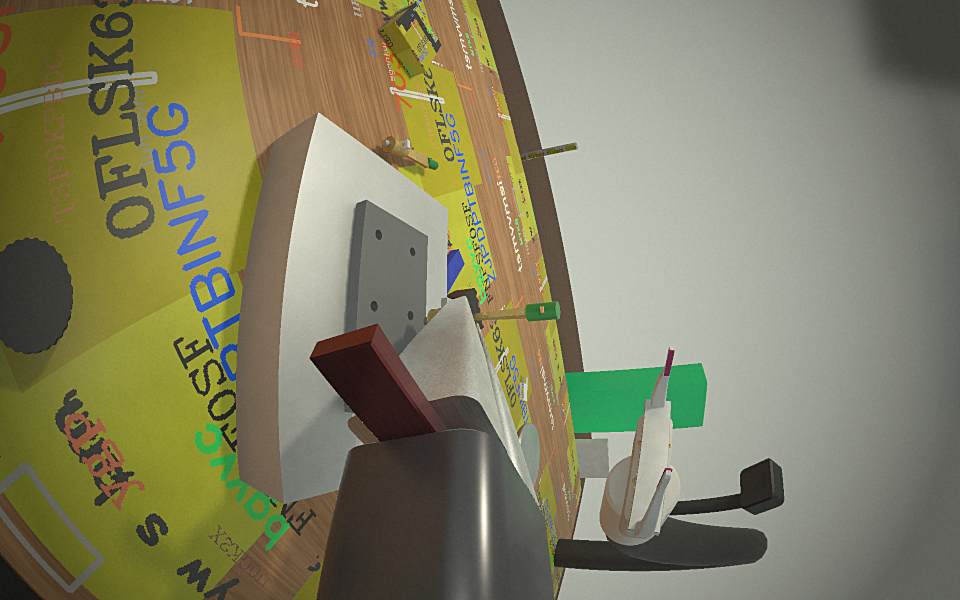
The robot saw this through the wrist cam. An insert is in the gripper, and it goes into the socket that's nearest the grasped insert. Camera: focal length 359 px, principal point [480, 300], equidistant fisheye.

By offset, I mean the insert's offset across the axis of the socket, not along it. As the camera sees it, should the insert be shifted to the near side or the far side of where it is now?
the near side
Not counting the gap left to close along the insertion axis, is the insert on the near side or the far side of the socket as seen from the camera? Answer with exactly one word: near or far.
far
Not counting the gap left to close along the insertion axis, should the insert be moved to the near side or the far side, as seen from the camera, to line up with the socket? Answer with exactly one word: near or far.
near
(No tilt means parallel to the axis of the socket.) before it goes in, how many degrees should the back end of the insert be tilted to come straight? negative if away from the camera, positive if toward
-2°
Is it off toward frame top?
No
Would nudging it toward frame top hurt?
No
